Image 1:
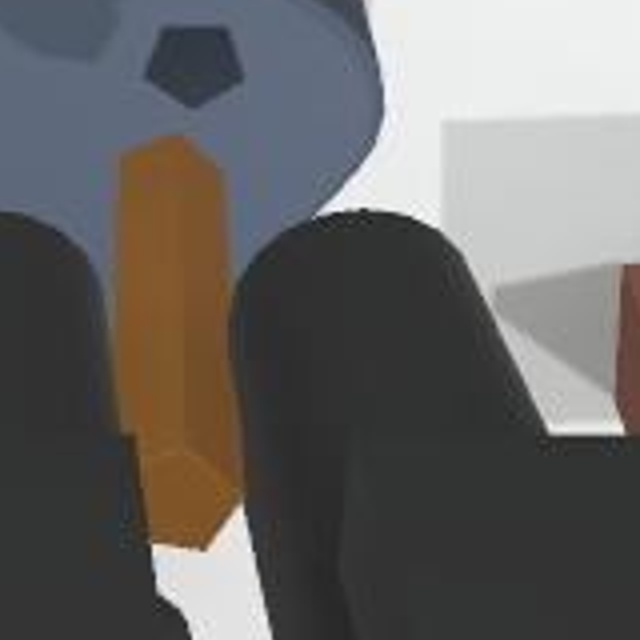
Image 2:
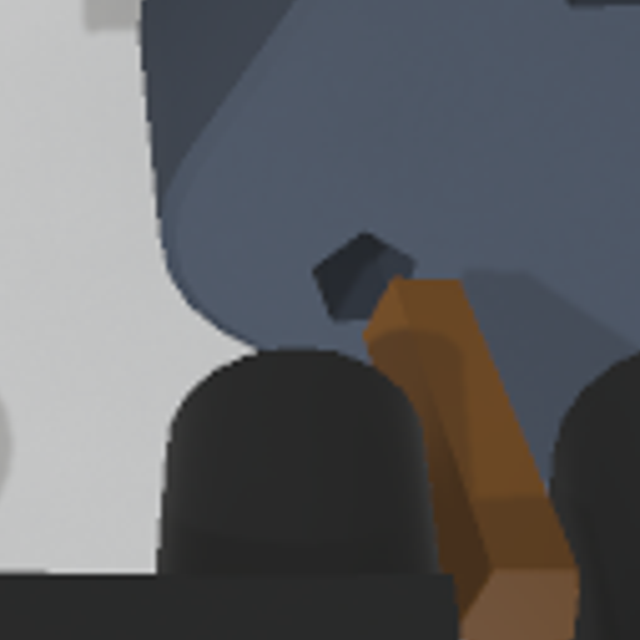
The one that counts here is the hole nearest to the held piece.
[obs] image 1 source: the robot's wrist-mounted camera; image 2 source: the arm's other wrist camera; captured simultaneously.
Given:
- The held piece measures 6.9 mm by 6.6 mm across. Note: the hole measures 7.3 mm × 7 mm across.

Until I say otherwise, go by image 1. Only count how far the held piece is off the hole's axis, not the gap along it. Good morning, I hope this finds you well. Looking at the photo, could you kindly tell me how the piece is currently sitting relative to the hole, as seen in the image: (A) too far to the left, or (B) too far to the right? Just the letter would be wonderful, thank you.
A
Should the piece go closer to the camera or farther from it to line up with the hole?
Closer
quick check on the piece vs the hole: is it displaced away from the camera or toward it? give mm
away from the camera, 3 mm
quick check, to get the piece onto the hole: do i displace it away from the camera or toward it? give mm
toward the camera, 3 mm
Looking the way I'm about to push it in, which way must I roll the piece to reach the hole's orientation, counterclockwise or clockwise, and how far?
Clockwise, 27.9°.
